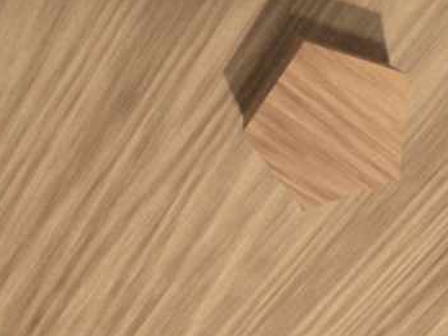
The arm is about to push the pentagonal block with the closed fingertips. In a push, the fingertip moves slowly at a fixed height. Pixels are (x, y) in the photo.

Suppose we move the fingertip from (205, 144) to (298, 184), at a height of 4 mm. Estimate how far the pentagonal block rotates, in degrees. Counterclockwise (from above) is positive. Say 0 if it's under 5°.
18
